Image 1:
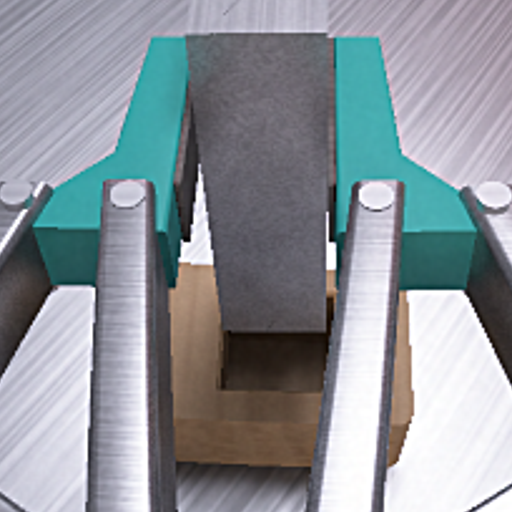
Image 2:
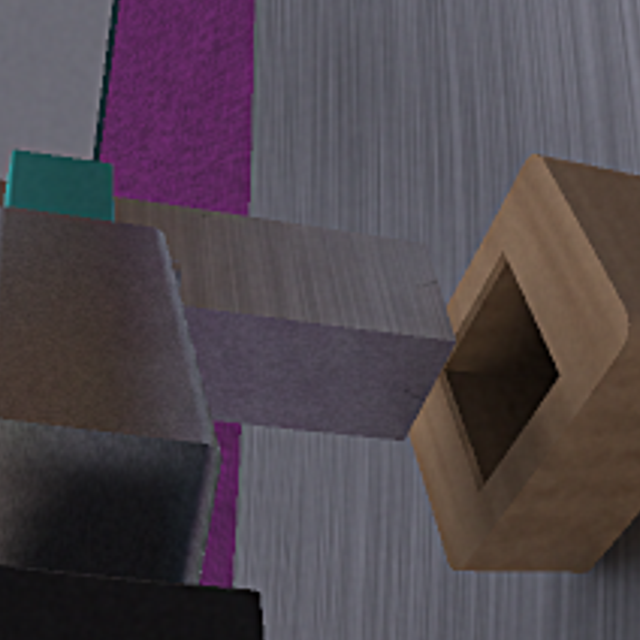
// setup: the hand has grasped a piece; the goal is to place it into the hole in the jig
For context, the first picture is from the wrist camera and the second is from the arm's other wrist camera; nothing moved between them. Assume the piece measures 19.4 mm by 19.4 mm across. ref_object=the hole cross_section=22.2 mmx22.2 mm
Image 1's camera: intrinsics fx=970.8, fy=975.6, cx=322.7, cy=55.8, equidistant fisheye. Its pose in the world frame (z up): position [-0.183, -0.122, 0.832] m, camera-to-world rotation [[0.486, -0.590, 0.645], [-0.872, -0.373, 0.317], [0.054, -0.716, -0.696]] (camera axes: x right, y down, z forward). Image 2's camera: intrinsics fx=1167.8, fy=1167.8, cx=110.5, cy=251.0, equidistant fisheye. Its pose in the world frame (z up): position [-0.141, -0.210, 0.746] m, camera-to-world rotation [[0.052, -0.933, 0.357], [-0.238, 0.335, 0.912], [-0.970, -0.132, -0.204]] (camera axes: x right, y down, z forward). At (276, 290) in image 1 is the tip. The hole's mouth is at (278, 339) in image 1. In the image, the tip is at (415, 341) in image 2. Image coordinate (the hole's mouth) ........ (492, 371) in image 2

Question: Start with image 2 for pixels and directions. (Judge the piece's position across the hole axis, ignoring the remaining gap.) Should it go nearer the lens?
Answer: Yes
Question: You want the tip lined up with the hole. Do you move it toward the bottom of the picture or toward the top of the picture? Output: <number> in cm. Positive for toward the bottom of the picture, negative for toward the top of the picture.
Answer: +0.29
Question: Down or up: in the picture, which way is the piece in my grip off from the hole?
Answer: up
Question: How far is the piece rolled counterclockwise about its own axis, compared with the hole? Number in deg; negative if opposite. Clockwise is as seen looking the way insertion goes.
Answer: 0
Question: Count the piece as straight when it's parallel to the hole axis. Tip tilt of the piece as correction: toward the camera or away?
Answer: As correction, the tip should be tilted 5° away from the camera.
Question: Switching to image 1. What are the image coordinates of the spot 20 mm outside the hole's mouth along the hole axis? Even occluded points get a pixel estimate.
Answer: (280, 286)
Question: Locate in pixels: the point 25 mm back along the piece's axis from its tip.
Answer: (270, 205)
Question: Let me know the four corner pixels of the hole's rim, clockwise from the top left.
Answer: (226, 290), (334, 294), (334, 390), (220, 386)
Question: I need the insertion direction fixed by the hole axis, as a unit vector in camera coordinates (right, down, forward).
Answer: [-0.05, 0.72, 0.70]
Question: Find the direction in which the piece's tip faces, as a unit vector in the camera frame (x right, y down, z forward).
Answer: [0.00, 0.77, 0.64]
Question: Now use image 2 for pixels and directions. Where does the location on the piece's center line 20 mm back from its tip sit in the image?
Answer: (278, 324)
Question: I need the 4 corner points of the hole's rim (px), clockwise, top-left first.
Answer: (502, 259), (555, 374), (479, 484), (439, 368)
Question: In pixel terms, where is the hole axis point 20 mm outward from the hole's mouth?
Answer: (363, 357)
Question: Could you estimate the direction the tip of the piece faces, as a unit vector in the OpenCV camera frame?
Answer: [0.98, 0.14, 0.12]
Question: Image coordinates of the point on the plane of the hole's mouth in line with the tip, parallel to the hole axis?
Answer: (478, 349)
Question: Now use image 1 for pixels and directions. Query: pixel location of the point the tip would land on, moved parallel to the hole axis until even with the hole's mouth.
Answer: (275, 316)
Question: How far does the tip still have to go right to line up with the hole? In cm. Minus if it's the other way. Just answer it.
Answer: +0.09
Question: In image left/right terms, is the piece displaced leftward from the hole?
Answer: Yes
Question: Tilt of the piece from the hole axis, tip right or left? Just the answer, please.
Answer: right
